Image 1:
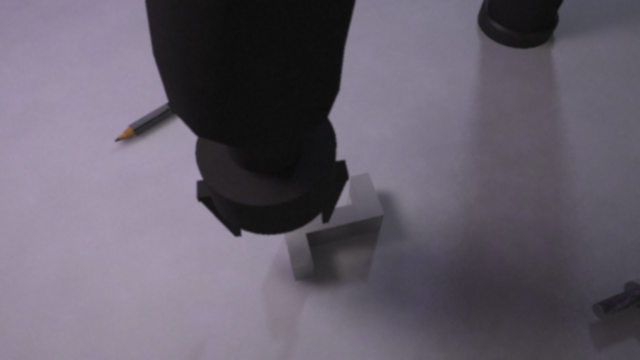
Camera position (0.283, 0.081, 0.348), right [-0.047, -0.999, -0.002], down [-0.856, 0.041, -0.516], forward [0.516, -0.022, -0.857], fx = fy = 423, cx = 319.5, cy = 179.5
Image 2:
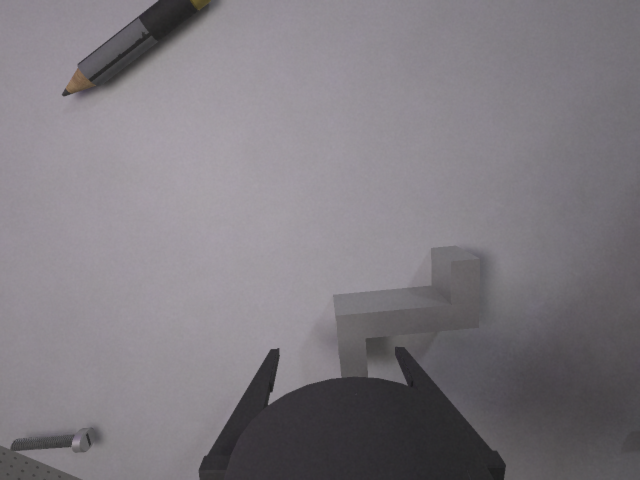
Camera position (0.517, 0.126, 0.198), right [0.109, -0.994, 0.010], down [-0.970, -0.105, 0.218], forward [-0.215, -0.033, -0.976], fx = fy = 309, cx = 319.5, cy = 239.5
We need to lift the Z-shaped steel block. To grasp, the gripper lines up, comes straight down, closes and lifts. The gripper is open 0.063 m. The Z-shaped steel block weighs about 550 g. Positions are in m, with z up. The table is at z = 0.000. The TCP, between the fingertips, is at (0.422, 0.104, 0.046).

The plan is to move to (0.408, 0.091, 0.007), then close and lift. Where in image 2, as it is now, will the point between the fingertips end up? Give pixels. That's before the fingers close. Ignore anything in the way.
(350, 338)

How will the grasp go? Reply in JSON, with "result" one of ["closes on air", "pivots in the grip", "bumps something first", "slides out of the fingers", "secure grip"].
{"result": "secure grip"}
